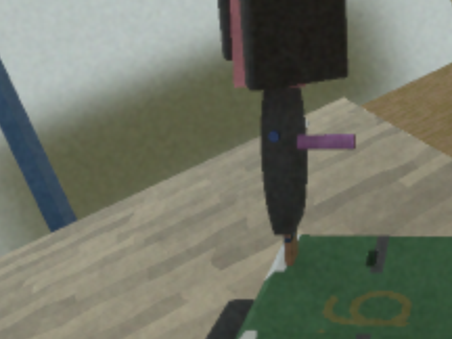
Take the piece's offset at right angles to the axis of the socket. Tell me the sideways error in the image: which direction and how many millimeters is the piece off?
Left, 11.6 mm
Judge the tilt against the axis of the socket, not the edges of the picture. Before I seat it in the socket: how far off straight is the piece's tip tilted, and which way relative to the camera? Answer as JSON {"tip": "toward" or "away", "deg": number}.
{"tip": "toward", "deg": 2}
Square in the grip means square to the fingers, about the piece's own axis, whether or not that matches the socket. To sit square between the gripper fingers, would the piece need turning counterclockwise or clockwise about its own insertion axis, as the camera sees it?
Counterclockwise
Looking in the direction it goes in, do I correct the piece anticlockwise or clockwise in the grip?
anticlockwise
